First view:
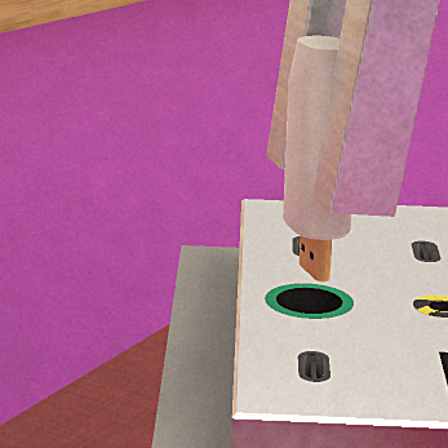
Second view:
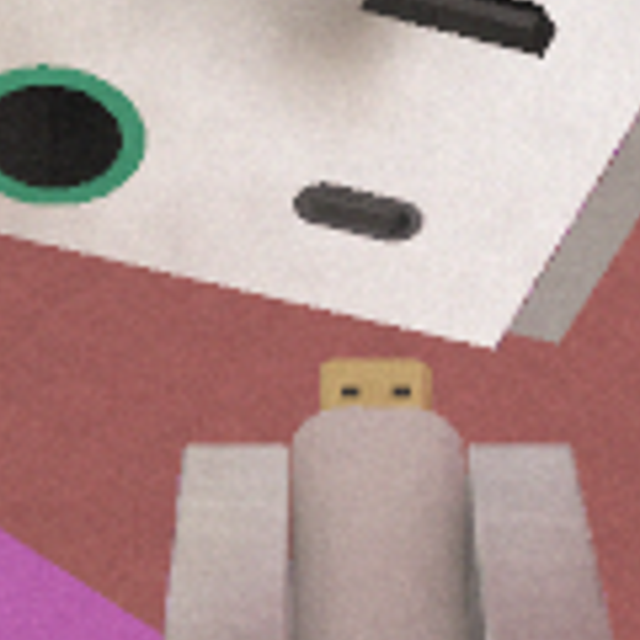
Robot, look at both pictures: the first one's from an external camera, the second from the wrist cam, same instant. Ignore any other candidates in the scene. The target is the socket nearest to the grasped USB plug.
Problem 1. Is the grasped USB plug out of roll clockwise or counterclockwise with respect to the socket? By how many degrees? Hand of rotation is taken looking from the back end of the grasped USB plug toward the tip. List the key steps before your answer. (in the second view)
Across its tip, its midline runs from (320, 368) to (431, 370)
Matched to the socket, that would run from (323, 356) to (427, 382)
So it's rolled about 19° counterclockwise
Final answer: counterclockwise, 19°
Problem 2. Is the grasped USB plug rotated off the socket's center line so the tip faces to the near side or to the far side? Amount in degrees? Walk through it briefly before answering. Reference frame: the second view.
If it were straight, the grasped USB plug would be seen about 49° from end-on
It's seen about 48° from end-on
Its back end leans 49 - 48 = 1° to the near side, so its tip points to the far side
Final answer: far side, 1°
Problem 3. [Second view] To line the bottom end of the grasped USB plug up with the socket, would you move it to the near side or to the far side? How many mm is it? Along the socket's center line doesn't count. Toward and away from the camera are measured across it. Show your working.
The second view: tip at (375, 369), socket at (358, 212)
The first view: tip at (314, 272), socket at (313, 366)
Let g be the gap along the axis, d the offset away from the second view's camera, and s the offset to the right in the second view
s ≈ 0.8 mm
In the second view it looks 11.6 mm out along the axis: 0.71 g + 0.71 d = 11.6
In the first view it looks 13.4 mm out along the axis: 0.91 g - 0.18 d - 0.38 s = 13.4
Solving: g = 15.3 mm, d = 1.1 mm
Final answer: near side, 1.1 mm
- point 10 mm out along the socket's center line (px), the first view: (317, 303)
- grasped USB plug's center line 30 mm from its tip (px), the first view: (323, 73)
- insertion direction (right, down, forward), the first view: [-0.03, 0.97, 0.22]
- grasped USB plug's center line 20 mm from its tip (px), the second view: (378, 590)
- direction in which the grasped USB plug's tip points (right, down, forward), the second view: [0.05, -0.69, 0.72]
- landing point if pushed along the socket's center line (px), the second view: (369, 221)
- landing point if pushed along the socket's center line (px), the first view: (309, 369)
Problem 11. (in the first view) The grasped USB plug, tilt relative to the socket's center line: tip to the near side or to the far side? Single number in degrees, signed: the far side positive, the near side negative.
-1
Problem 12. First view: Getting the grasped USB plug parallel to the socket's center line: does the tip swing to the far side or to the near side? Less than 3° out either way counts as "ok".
ok
